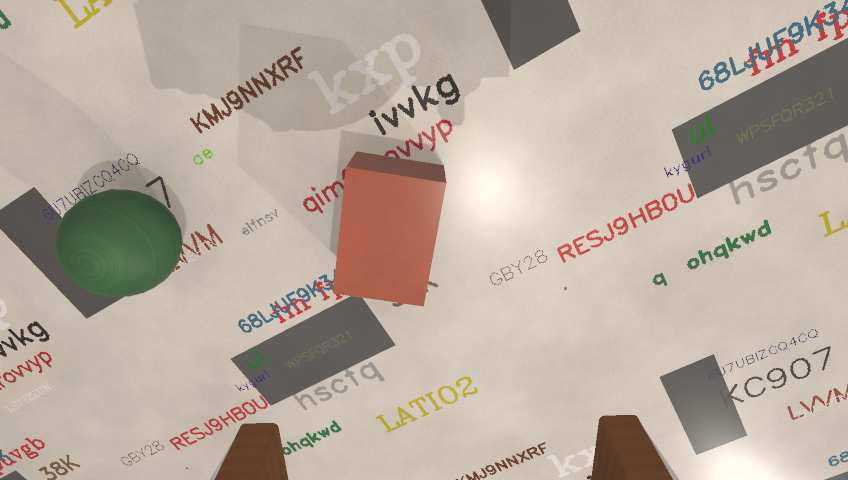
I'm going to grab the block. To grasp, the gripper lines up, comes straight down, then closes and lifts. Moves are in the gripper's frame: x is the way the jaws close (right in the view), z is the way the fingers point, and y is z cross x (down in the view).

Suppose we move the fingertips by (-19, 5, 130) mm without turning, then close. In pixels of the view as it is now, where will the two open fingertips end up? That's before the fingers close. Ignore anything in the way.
(326, 229) and (451, 225)

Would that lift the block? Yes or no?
Yes

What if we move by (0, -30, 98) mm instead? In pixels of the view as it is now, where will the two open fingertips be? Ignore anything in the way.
(351, 164) and (509, 159)

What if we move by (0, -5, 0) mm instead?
(279, 437) and (593, 430)

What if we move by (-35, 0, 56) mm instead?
(216, 307) and (405, 302)
